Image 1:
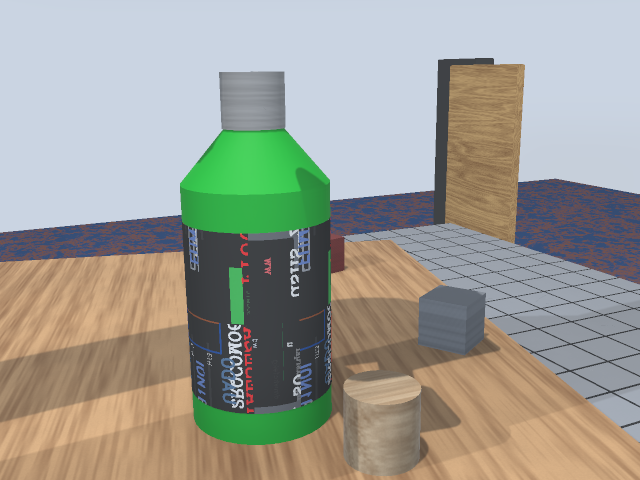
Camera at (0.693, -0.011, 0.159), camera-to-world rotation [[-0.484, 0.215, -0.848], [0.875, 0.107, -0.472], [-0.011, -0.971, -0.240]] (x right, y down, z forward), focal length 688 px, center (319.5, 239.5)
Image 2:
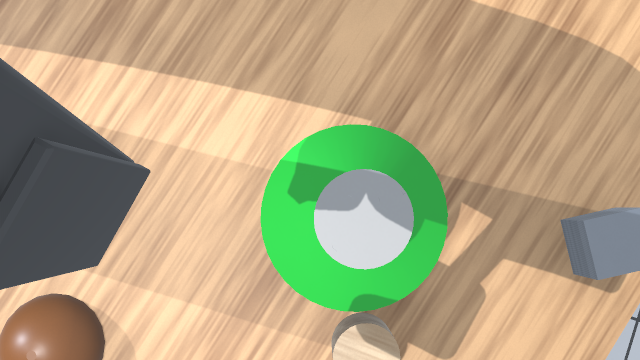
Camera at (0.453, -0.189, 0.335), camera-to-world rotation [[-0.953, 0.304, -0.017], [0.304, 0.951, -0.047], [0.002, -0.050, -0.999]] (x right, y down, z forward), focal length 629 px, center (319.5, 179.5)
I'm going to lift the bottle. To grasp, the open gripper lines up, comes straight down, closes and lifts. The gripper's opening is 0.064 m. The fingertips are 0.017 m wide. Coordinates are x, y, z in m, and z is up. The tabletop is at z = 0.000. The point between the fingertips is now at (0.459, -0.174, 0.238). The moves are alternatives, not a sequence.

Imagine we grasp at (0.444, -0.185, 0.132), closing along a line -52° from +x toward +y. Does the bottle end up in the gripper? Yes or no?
Yes

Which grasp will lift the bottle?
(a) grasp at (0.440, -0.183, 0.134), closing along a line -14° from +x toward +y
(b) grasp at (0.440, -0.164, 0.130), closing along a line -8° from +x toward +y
(a)

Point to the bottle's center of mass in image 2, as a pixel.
(348, 216)

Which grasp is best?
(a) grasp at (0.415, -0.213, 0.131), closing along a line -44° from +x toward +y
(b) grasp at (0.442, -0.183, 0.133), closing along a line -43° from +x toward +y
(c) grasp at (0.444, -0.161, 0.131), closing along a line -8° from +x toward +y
(b)

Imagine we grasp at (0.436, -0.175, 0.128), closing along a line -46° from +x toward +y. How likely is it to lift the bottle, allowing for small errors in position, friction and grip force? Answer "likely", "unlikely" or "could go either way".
likely

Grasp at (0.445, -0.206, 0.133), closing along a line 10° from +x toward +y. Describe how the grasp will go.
A finger catches its edge, and pushes it aside.
